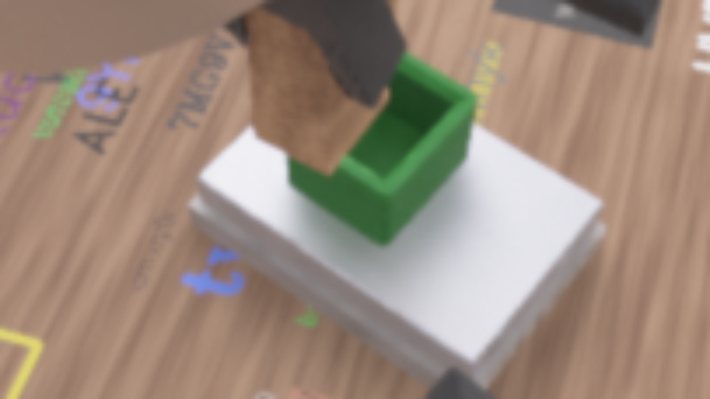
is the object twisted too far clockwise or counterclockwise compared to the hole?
counterclockwise
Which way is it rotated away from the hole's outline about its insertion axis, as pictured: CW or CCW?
CCW
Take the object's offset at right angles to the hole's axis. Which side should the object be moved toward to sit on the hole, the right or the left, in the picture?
right
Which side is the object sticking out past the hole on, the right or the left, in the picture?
left
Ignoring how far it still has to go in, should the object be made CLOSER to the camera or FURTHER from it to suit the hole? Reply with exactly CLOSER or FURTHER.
FURTHER
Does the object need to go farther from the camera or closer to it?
Farther from the camera, by 23.2 mm.
